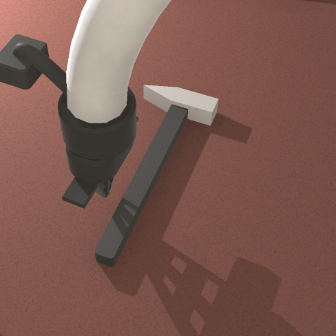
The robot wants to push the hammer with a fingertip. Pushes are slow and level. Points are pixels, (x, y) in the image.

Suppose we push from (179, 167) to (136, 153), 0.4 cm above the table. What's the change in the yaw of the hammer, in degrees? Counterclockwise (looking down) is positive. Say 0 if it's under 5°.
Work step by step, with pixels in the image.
In the image, it goes mostly left.
The center of mass is at (180, 113).
The push's line passes below the center of mass.
Pushing left, below the center of mass, turns it clockwise.
Answer: -26
